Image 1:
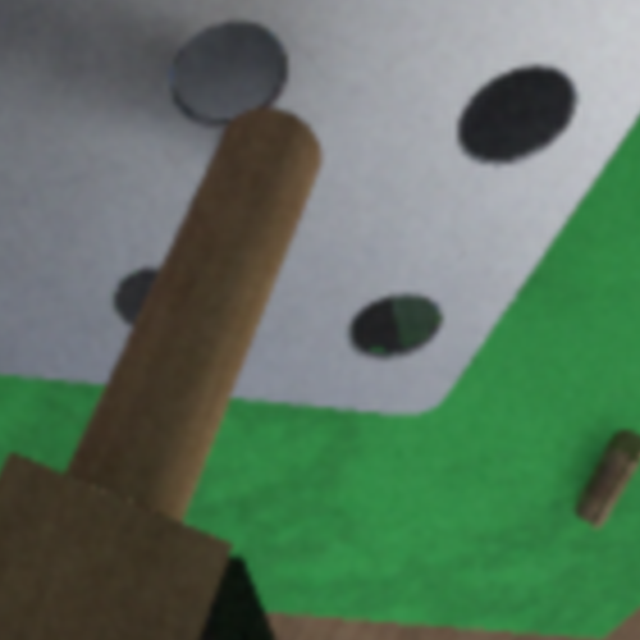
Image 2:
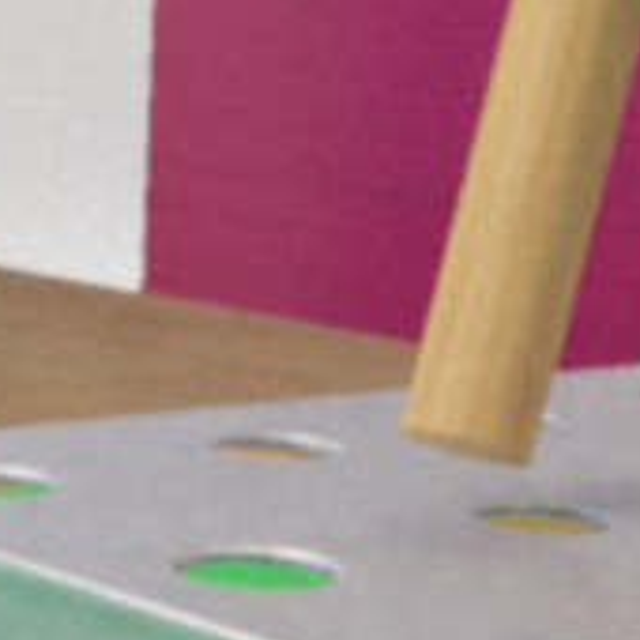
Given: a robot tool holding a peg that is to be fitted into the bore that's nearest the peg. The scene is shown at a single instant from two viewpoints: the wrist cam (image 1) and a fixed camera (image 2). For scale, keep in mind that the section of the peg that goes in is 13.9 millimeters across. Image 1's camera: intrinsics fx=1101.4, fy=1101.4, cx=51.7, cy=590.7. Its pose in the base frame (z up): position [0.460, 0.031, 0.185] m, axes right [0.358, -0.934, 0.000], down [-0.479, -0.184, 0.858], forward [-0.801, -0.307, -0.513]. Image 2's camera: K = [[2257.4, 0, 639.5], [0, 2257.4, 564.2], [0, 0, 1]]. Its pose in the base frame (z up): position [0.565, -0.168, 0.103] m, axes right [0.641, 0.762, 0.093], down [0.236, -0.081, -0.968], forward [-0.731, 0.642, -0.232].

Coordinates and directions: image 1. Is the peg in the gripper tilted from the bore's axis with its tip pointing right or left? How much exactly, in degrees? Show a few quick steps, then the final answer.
Tip at [270, 153]
50 mm back along its center line: [150, 432]
If it were straight, that would be at [316, 449]
The difference has a component of 160.6 px left
At about 9.07 px/mm, that's 160.6 / 9.07 = 17.7 mm
Its back end leans asin(17.7 / 50) = 21° that way, so its tip points right
=> Right, 21°

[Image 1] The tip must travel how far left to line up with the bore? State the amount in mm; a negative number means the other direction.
+3.9

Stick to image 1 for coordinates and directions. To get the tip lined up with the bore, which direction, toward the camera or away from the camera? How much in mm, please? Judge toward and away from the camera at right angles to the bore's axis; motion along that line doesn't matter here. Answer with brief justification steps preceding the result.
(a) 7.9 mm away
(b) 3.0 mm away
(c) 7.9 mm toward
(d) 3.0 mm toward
Image 1: tip at [270, 153], bore at [228, 77]
Image 2: tip at [465, 448], bore at [543, 516]
Let g be the gap along the axis, d the offset away from image 1's camera, and s the offset to the right in image 1
s ≈ 3.9 mm
In image 1 it looks 10.3 mm out along the axis: 0.57 g + 0.82 d - 0.02 s = 10.3
In image 2 it looks 6.3 mm out along the axis: 0.98 g + 0.05 d - 0.21 s = 6.3
Solving: g = 6.9 mm, d = 7.9 mm
=> c

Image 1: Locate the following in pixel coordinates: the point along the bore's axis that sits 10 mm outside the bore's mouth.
[235, 126]

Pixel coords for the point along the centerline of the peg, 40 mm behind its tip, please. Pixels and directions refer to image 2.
[560, 82]

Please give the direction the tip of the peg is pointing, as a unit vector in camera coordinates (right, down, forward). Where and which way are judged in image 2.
[-0.24, 0.96, -0.11]

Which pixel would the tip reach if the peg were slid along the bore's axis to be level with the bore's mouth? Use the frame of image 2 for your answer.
[460, 513]

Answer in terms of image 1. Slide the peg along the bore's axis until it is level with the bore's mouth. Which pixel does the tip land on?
[265, 121]

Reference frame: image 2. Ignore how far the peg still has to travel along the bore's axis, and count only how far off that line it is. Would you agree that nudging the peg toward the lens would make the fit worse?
Yes

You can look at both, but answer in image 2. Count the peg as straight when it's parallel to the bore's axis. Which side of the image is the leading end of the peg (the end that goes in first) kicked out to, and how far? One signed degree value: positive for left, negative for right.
10°

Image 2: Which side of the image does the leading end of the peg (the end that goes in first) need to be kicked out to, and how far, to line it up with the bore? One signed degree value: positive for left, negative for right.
-10°

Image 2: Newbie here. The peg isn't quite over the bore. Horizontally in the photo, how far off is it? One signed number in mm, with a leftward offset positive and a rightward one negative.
+8.7 mm

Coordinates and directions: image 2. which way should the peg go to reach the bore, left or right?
right

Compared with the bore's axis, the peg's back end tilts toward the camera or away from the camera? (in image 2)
Away

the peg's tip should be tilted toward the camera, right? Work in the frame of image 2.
no
